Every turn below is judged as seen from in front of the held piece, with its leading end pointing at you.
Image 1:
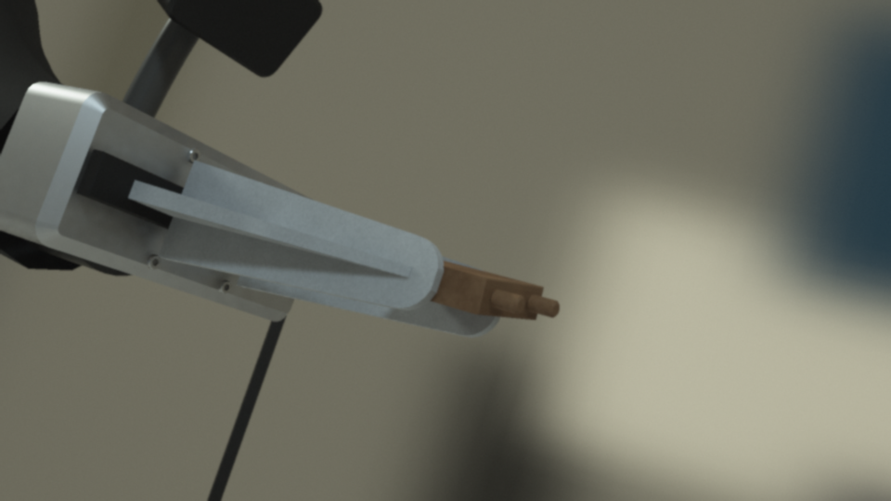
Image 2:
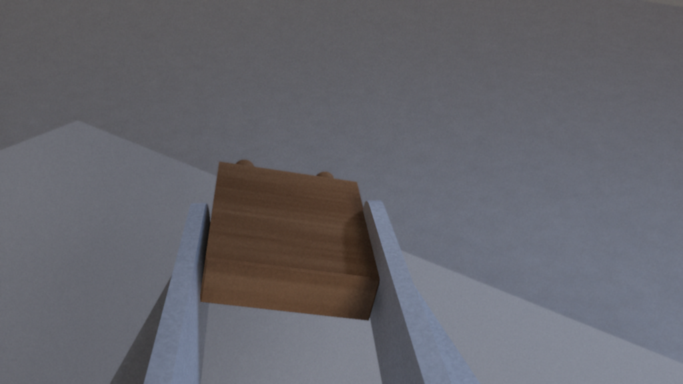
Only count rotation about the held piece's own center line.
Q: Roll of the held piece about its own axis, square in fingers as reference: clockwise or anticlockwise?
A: Anticlockwise
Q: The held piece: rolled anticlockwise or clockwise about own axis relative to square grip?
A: Anticlockwise
